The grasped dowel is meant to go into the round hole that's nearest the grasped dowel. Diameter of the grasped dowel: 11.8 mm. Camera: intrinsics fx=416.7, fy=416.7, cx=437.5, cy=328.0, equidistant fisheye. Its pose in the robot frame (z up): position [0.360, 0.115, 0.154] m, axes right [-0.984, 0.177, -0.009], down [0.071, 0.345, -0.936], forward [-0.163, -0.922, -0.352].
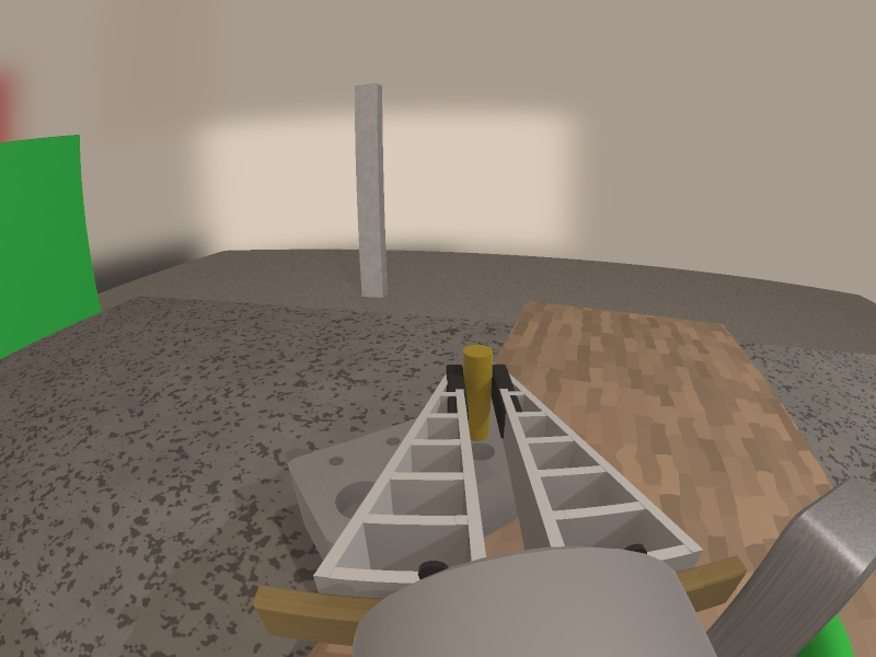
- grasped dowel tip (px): (476, 433)
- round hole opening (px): (480, 451)
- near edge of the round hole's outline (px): (479, 460)
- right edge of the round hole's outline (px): (494, 451)
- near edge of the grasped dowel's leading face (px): (475, 441)
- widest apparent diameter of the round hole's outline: 29 px
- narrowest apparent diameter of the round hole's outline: 18 px
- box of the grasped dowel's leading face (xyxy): [462, 425, 489, 441]
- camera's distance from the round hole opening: 19.1 cm
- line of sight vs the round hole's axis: 52.6 degrees
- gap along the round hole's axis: 8 mm
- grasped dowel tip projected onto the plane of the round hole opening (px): (475, 448)
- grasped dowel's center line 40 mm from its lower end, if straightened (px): (479, 351)

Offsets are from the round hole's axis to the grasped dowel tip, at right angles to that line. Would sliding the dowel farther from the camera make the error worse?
Yes

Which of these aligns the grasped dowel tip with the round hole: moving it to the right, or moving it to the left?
right

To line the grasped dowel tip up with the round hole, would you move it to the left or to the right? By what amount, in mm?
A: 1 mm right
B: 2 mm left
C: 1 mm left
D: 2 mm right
D

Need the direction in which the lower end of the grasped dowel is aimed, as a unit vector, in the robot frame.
[-0.02, -0.03, -1.00]

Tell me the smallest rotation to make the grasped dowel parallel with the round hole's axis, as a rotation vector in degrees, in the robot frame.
[2, -1, 0]

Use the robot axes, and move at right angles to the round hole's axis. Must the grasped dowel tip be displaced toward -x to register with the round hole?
yes

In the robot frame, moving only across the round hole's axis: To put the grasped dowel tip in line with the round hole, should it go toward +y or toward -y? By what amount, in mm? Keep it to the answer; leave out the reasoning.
+y, 3 mm

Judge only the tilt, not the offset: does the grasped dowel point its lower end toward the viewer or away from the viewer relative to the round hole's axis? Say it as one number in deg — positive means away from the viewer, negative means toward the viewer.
+2.2

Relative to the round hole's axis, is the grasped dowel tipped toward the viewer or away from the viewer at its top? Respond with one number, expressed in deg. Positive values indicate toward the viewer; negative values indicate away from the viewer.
+2.2

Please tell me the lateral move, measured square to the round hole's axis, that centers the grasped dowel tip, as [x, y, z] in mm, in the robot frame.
[-1.5, 2.9, 0.0]
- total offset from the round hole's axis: 3 mm
